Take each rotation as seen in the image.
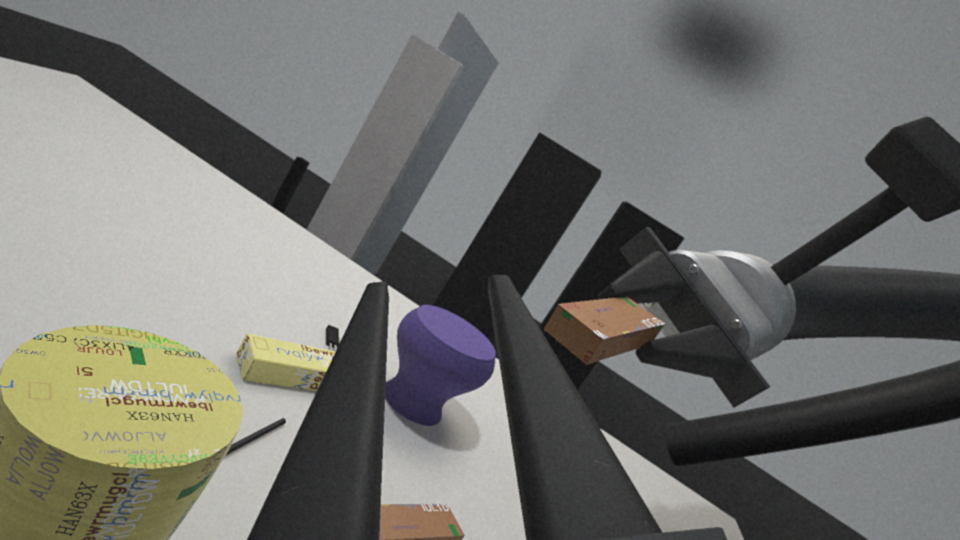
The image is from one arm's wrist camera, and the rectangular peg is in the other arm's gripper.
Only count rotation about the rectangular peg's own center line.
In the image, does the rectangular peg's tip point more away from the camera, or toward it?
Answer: Toward
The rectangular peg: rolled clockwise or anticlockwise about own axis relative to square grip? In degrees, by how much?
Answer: 20 deg anticlockwise
